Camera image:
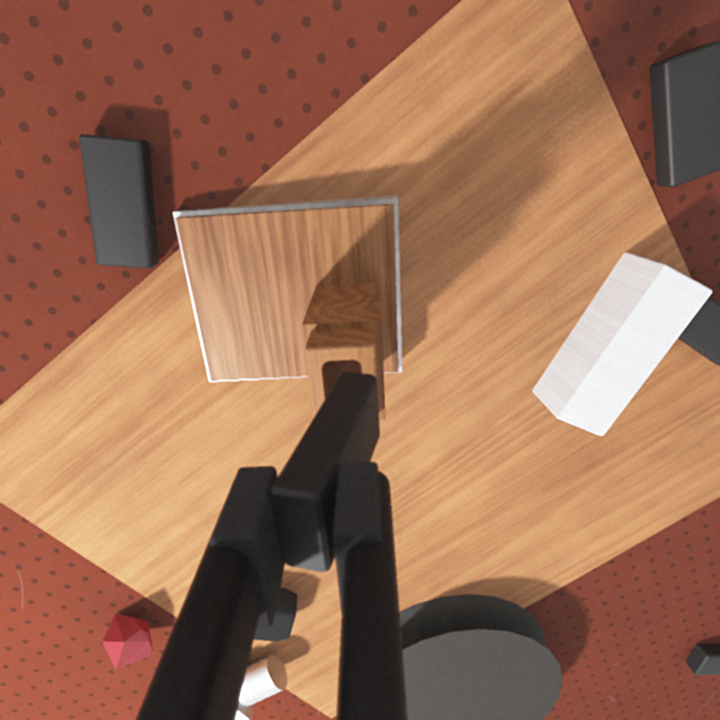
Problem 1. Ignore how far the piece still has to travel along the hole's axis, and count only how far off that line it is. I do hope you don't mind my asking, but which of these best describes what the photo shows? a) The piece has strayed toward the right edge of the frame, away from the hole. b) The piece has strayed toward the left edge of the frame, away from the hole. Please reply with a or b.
a

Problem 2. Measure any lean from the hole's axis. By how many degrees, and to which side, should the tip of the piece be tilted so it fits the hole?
14.2° to the left

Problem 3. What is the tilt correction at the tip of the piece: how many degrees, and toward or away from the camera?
4.9° away from the camera

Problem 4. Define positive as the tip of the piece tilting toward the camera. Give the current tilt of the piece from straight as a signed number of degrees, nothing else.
4.9

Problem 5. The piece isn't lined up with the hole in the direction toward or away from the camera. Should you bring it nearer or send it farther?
Farther

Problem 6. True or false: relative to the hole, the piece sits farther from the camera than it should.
False
